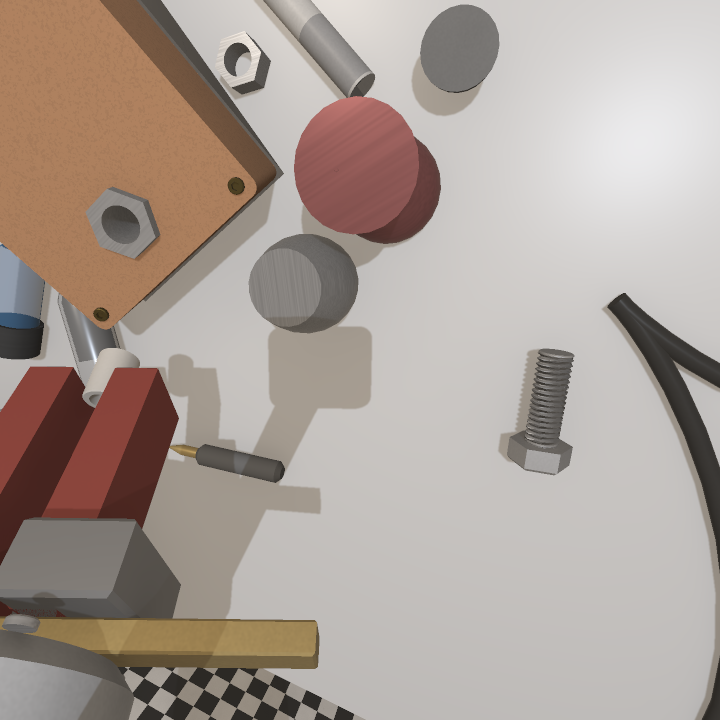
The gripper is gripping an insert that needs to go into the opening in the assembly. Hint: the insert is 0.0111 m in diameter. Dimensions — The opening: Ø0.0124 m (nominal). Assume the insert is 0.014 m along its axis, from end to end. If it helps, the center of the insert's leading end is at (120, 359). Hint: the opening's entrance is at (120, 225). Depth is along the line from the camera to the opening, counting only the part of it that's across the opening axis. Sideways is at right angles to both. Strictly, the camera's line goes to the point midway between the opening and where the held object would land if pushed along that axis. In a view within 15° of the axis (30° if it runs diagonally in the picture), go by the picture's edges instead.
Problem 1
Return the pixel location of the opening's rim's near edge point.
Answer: (134, 214)
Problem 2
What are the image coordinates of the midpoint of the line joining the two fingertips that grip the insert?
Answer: (110, 390)
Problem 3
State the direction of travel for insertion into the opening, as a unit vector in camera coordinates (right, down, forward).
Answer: [0.03, -0.48, 0.88]
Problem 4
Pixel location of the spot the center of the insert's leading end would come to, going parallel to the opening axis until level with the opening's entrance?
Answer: (164, 314)
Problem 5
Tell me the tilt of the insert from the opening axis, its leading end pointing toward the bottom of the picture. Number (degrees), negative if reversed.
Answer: -21
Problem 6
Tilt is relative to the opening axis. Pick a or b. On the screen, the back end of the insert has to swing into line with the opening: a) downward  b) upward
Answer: b
